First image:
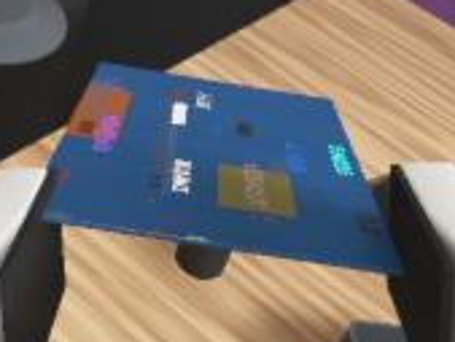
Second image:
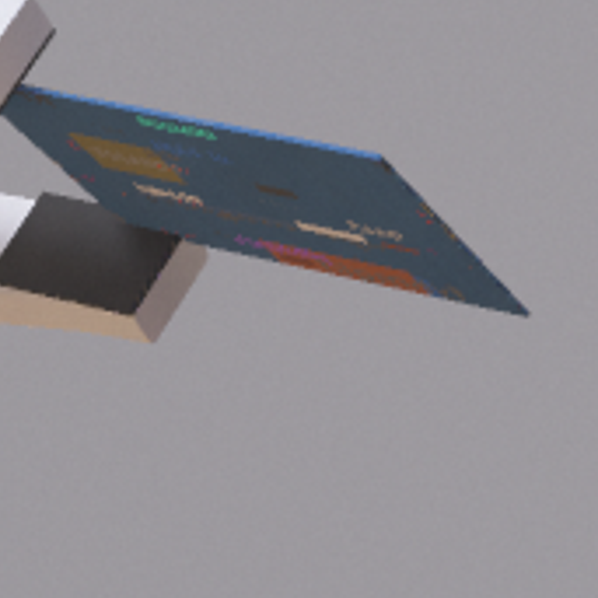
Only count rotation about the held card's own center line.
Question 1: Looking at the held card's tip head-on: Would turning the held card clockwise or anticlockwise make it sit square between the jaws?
Clockwise
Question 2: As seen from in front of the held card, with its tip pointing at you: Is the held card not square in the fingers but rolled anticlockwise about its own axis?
Yes
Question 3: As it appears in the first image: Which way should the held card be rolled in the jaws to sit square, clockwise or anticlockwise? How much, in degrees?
Anticlockwise, 10 degrees
